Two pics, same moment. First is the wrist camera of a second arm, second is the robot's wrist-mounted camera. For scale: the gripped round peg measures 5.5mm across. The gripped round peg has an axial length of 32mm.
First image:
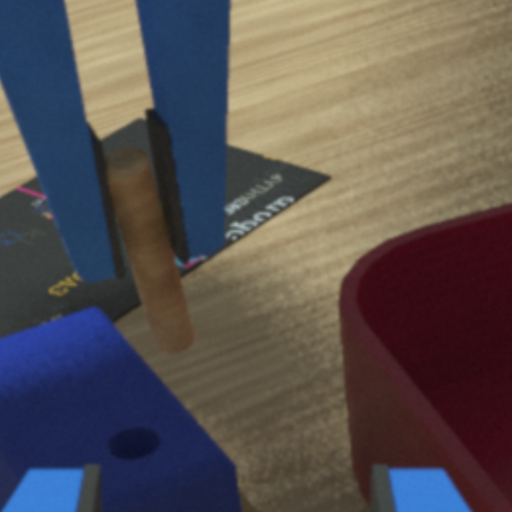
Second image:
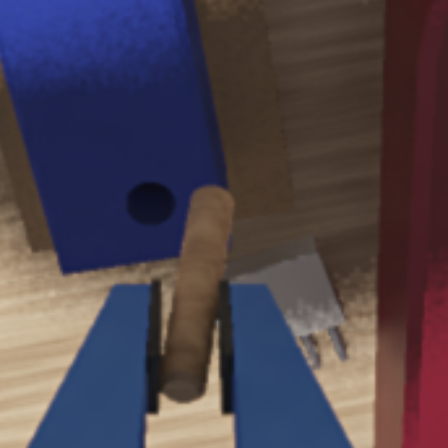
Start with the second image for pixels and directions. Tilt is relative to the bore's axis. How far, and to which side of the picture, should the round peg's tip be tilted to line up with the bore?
7.0° to the left
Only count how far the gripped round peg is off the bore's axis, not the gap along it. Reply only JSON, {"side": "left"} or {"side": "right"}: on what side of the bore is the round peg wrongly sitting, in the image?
{"side": "right"}
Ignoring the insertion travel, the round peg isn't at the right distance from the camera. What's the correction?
Move it farther from the camera.
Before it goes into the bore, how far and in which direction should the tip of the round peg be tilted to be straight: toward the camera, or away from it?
12.8° away from the camera
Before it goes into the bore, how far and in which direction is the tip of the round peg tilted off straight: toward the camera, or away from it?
12.8° toward the camera
